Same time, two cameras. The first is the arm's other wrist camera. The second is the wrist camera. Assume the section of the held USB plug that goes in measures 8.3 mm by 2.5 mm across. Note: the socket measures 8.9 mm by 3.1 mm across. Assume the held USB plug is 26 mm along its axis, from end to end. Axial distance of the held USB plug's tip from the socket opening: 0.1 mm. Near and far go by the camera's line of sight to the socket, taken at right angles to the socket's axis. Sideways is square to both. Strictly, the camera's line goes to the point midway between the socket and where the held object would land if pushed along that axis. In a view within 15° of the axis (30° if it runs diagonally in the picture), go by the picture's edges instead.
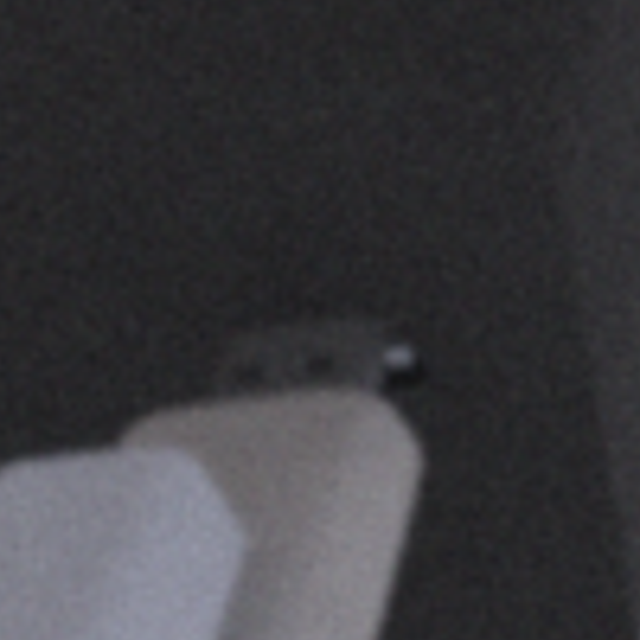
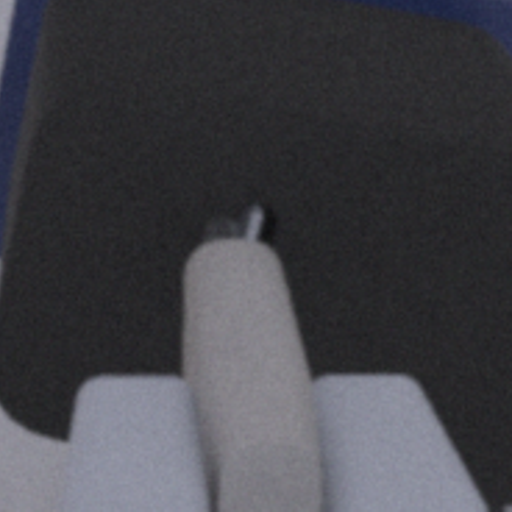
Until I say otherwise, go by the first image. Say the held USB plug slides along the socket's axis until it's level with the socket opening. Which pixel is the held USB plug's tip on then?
(310, 336)
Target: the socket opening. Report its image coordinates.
(338, 366)
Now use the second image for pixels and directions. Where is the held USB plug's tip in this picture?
(220, 263)
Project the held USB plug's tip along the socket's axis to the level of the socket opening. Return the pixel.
(220, 262)
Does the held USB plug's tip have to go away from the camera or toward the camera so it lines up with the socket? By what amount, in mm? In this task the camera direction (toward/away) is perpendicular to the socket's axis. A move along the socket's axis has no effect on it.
0.1 mm toward
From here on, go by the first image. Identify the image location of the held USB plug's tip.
(310, 339)
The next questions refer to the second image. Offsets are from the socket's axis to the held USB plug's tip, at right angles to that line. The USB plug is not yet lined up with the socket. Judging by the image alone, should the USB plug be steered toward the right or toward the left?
Toward the right
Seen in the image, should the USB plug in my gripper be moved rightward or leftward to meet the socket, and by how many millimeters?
Rightward, 2.3 mm
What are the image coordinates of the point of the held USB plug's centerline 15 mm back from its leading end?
(245, 398)
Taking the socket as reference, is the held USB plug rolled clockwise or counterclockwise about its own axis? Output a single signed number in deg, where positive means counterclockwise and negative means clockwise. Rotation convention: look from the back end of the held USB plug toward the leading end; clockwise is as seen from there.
12
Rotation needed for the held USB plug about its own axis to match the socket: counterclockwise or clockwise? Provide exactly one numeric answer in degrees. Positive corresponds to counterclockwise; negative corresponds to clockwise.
-12
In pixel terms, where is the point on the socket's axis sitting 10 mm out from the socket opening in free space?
(267, 340)
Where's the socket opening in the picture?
(249, 256)
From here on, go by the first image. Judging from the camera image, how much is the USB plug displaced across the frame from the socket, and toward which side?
1.7 mm toward the left
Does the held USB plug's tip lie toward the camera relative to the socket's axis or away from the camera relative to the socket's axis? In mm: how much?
1.5 mm toward
